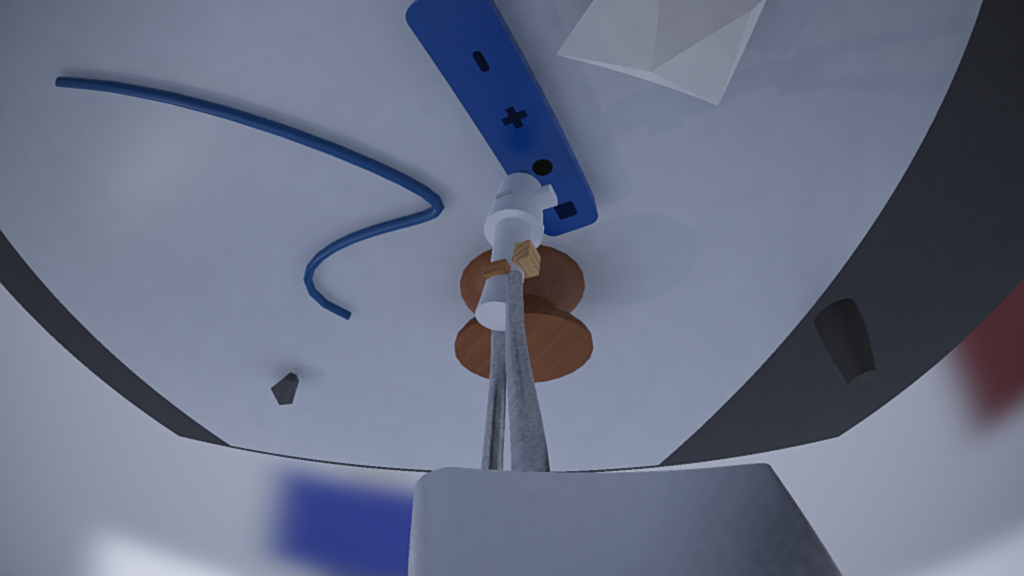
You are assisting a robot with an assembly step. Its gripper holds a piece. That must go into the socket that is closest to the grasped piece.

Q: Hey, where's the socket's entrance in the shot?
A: [542, 167]
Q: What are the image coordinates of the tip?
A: [523, 177]
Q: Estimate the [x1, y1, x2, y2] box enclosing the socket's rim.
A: [532, 159, 552, 175]
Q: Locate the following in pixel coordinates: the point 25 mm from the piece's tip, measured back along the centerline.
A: [516, 214]
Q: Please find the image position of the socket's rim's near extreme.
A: [542, 159]
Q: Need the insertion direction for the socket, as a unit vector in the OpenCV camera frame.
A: [0.00, -0.78, 0.63]
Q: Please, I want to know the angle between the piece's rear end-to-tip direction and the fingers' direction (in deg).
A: 8
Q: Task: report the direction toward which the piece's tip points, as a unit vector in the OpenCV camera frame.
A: [0.12, -0.75, 0.65]
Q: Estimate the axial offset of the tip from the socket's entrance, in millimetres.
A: 11.9
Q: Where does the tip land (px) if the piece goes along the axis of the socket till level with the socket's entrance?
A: [522, 161]
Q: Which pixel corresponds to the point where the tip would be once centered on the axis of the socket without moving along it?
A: [544, 183]
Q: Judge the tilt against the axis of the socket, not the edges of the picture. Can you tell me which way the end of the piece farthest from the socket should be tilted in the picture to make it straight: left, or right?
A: Right
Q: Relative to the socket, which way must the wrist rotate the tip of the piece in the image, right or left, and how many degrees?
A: Left, 7 degrees
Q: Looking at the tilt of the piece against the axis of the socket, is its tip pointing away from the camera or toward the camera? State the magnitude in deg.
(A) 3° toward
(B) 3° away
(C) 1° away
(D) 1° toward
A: B
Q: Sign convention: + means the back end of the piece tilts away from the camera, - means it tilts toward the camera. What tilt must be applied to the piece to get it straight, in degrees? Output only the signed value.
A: +3
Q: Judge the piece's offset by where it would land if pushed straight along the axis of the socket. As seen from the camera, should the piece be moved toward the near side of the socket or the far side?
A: far
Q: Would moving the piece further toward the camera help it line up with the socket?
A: No
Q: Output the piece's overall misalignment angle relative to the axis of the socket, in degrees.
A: 7
